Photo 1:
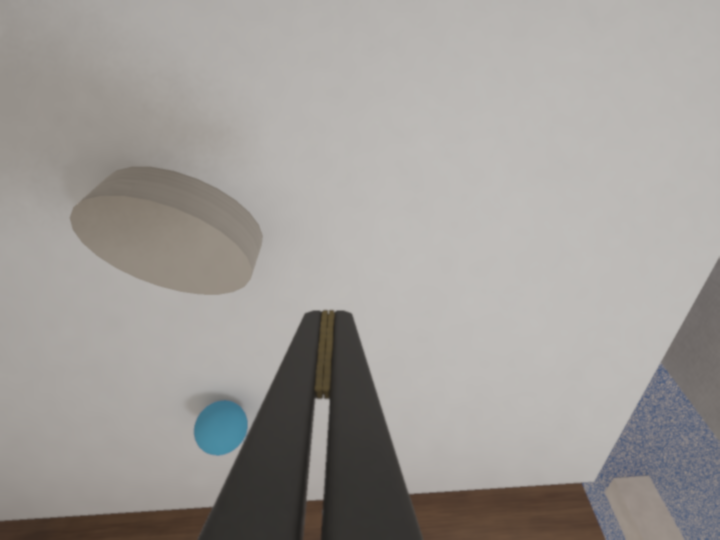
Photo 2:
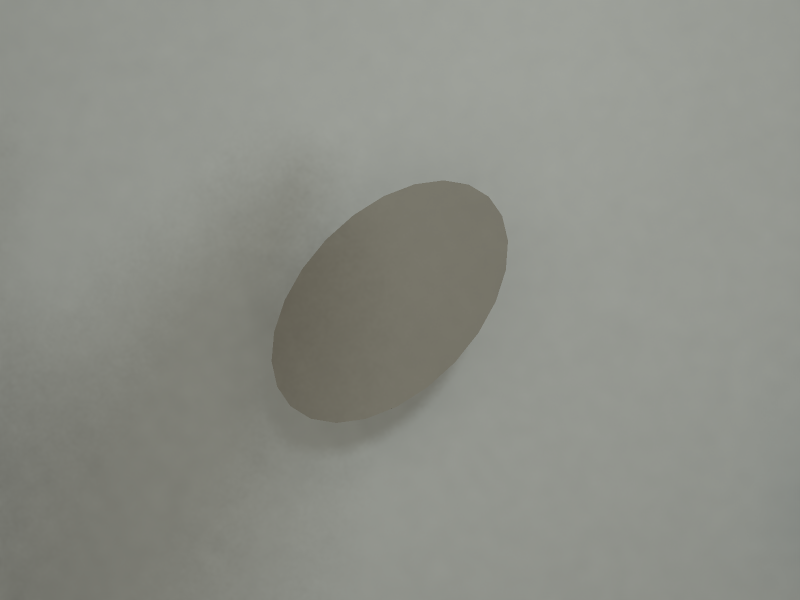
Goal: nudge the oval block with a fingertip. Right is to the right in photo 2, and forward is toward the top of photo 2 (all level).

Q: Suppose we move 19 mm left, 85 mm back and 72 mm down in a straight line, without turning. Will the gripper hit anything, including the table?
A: No.
